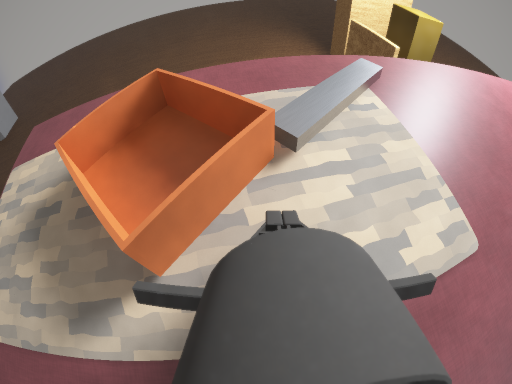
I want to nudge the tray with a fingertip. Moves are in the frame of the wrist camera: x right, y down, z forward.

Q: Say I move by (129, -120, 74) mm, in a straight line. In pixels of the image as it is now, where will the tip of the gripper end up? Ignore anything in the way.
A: (384, 103)

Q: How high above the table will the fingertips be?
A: 12 mm

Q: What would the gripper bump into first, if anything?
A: Nothing
